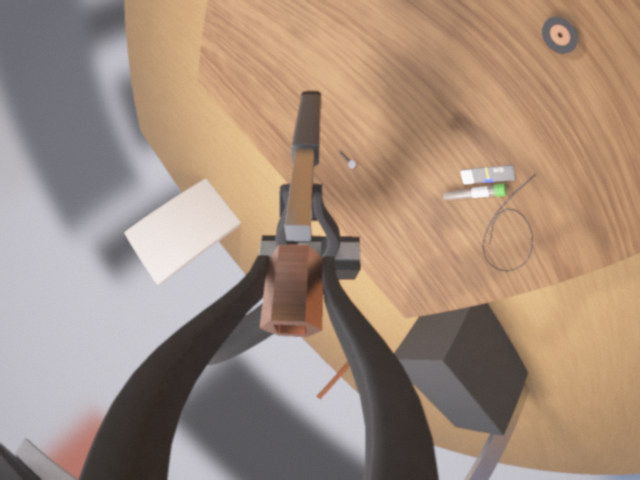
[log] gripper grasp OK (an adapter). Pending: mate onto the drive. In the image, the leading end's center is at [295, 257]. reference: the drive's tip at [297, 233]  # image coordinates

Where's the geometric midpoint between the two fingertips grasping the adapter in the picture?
[296, 261]
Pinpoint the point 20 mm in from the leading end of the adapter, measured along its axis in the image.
[293, 296]
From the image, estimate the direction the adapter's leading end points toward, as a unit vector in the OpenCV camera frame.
[0.02, -0.81, 0.59]
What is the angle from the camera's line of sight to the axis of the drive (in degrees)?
53
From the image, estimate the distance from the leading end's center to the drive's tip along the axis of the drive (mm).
14.6
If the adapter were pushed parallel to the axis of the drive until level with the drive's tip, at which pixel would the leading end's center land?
[297, 233]
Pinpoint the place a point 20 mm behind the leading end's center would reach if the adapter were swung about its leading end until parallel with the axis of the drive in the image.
[293, 296]
